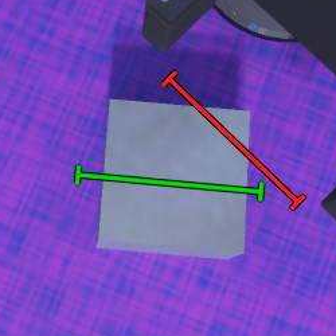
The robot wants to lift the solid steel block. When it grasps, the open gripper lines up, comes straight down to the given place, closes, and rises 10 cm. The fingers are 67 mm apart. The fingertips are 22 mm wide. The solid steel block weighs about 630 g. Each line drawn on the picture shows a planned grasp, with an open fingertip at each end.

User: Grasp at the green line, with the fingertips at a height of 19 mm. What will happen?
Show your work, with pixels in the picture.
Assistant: Open fingertips: (77, 174) and (261, 191)
Way in: clear.
The fingers overlap it by 12 mm from their tips.
Width at the pads: 49 mm
Once gripped, the pads press on it head-on.
Weight: about 630 g
Center of mass: (170, 181), 1 mm horizontally from the middle of where it's gripped
The pads can hold that.
Answer: It's held firmly, and lifts cleanly.
